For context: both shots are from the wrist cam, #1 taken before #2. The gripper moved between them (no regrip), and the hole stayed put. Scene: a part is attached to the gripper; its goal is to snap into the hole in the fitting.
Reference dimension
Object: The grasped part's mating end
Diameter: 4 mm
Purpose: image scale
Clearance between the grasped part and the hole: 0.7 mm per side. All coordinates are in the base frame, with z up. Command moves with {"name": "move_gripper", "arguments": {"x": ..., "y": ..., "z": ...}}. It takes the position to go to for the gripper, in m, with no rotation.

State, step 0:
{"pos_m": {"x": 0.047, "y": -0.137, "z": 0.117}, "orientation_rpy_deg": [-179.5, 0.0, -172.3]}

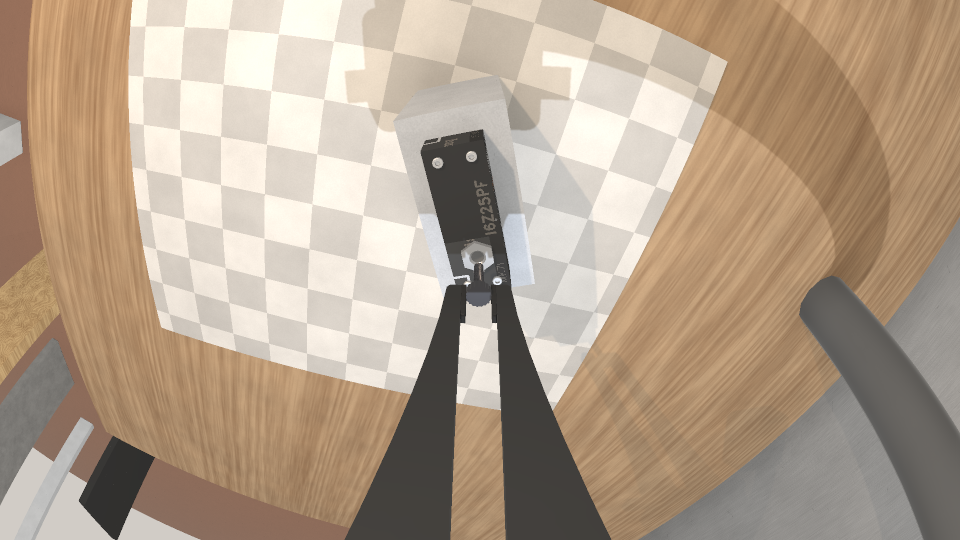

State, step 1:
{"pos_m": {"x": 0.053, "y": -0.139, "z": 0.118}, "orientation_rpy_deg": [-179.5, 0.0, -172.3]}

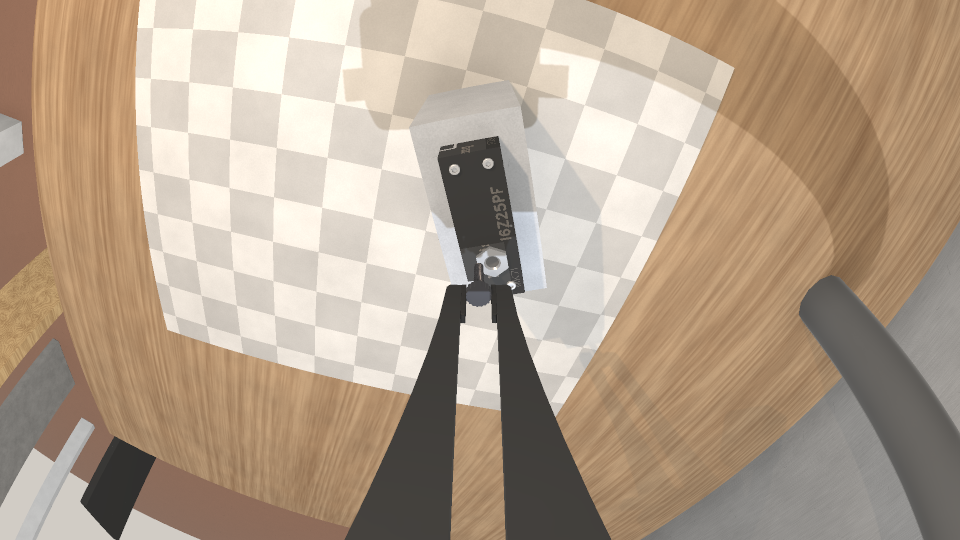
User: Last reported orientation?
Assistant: [-179.5, 0.0, -172.3]

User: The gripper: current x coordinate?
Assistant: 0.053
